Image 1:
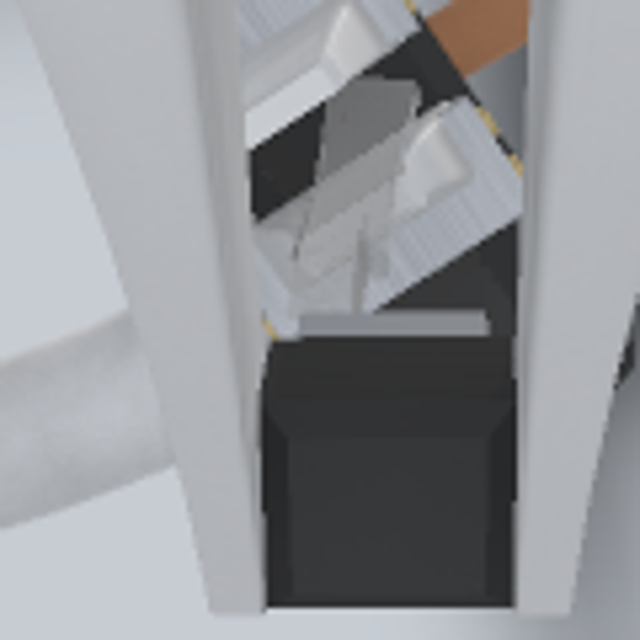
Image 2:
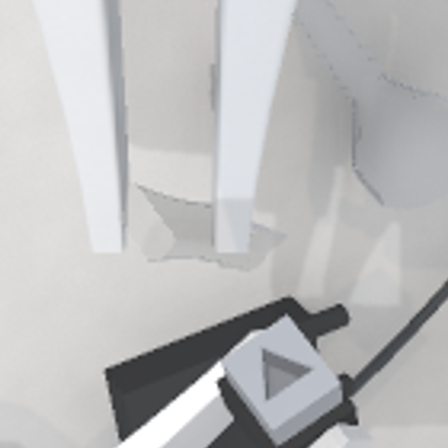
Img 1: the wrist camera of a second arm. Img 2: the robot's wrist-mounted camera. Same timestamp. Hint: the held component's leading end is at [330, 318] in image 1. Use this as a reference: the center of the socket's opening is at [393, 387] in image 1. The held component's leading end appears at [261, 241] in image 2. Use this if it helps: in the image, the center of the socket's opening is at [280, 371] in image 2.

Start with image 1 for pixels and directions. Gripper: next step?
Tilt the held component's back end 3 degrees left and 28 degrees away from the camera, pivoting on its tip. Shift the held component 0.56 cm right and 0.48 cm toward the camera. Then slide it straight in.
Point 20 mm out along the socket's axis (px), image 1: [397, 303]
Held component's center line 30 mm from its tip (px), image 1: [371, 101]
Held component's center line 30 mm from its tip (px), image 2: [147, 222]
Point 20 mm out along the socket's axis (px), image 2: [267, 318]
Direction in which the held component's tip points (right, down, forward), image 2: [0.46, -0.06, 0.89]
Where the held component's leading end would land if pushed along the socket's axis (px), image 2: [280, 326]
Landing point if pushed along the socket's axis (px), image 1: [315, 438]

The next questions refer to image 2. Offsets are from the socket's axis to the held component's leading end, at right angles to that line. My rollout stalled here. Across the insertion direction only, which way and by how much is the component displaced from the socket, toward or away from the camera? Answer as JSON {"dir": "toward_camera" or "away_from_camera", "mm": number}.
{"dir": "away_from_camera", "mm": 7.2}

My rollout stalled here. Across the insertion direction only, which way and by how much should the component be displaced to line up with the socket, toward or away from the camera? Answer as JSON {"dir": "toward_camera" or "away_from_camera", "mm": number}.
{"dir": "toward_camera", "mm": 7.2}
